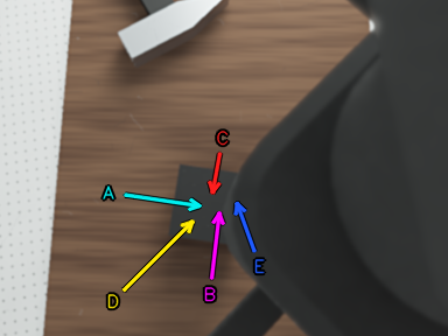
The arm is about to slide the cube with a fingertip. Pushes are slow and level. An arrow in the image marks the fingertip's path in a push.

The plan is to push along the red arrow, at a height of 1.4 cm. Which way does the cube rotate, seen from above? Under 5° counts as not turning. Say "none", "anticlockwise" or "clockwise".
none
